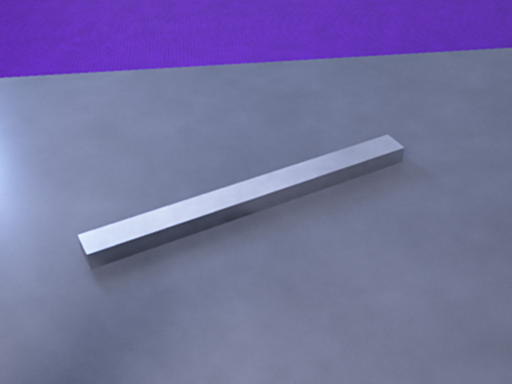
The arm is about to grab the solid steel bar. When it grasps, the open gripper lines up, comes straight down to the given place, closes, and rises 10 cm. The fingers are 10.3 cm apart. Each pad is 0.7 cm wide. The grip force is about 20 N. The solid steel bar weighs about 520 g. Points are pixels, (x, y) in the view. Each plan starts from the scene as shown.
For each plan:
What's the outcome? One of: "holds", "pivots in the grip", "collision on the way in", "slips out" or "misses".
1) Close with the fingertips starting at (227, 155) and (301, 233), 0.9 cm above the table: holds
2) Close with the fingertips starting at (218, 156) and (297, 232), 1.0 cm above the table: holds
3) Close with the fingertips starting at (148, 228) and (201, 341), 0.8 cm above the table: collision on the way in
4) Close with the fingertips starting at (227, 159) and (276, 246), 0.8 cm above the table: holds
